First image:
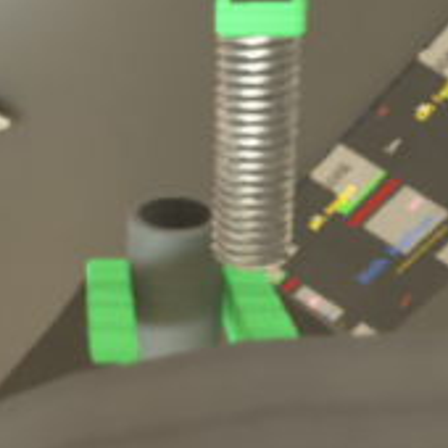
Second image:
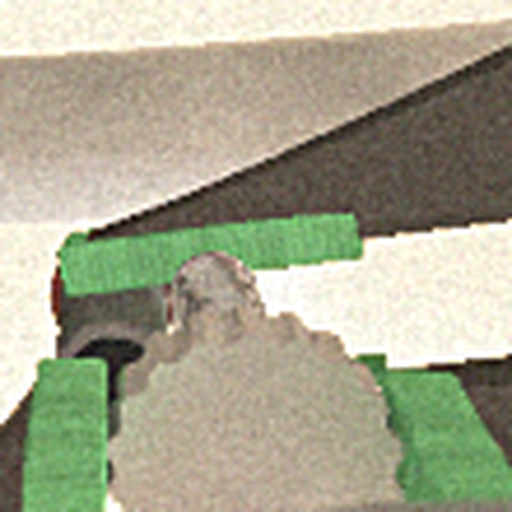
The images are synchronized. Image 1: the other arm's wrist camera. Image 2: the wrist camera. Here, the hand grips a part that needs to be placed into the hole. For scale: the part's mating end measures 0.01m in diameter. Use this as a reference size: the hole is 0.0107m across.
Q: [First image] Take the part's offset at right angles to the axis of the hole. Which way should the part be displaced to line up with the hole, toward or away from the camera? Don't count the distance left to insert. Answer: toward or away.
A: away
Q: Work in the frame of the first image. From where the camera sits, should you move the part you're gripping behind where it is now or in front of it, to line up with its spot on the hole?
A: Behind
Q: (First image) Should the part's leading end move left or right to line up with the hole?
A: Left
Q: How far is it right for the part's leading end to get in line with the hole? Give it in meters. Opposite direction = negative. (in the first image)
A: -0.010
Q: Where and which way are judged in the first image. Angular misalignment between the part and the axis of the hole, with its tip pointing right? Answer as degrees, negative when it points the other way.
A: 0
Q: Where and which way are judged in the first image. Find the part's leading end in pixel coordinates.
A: (250, 254)
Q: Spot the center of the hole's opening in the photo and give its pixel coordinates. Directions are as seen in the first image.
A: (175, 212)
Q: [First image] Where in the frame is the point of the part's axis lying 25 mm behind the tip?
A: (257, 74)
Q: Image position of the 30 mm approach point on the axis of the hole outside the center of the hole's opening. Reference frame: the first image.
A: (174, 14)
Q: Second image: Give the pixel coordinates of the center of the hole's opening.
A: (113, 380)
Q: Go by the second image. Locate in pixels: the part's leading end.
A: (213, 291)
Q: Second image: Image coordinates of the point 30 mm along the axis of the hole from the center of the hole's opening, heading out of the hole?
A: (114, 497)
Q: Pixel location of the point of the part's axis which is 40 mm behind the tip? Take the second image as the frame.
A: (245, 437)
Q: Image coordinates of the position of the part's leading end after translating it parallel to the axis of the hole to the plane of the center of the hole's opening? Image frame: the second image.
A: (213, 291)
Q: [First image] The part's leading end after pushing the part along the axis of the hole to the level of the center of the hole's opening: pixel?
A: (250, 255)
